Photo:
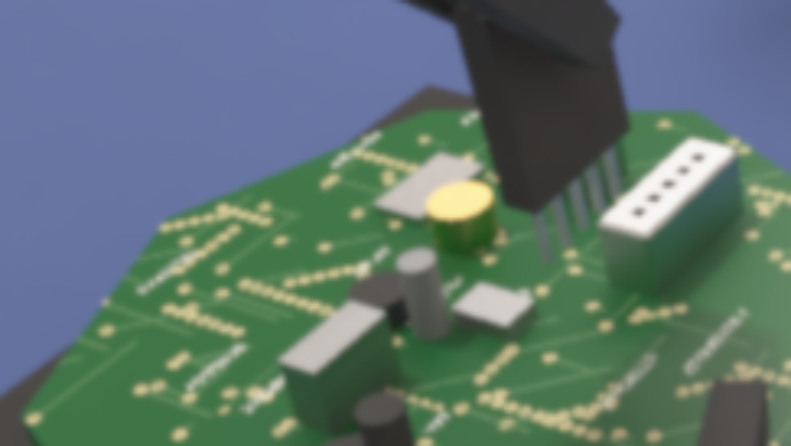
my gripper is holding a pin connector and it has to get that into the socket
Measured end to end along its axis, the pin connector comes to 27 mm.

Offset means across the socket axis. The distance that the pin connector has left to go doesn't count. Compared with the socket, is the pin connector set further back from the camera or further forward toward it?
Further forward
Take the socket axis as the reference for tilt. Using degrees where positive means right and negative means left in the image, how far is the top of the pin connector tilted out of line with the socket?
-2.5°
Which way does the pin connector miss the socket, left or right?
left
